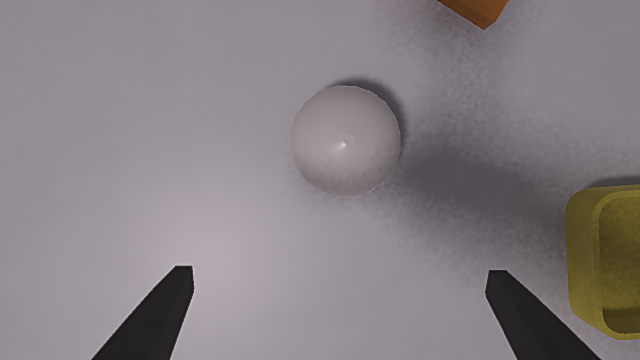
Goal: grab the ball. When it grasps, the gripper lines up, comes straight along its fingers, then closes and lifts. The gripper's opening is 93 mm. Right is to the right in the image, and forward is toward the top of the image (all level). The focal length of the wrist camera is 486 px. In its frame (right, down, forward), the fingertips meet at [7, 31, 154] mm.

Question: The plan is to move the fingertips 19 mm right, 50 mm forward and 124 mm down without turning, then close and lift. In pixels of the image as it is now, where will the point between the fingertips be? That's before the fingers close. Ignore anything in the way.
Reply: [360, 136]

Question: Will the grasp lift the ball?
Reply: Yes
